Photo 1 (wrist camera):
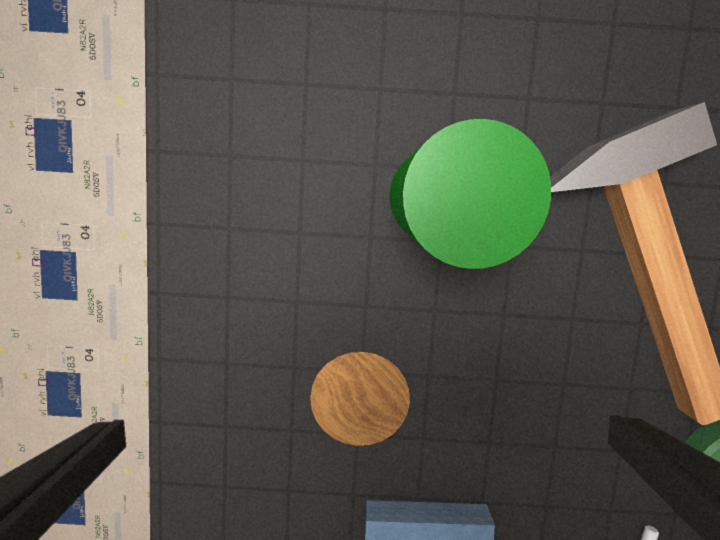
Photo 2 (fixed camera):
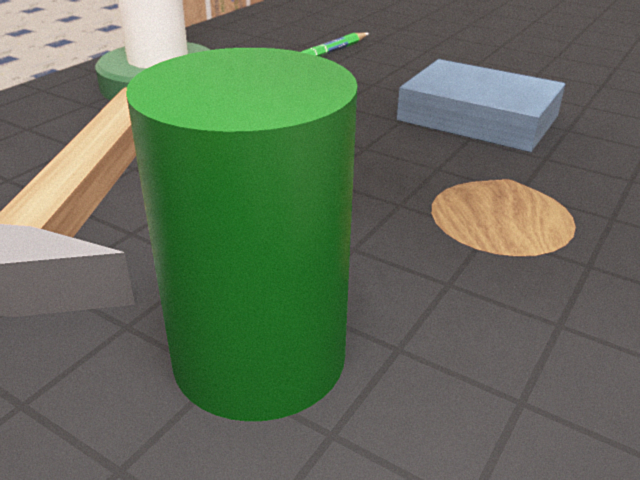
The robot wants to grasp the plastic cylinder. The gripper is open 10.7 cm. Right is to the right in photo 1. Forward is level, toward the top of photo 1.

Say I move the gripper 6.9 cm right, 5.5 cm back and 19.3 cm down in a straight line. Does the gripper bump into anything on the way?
No.
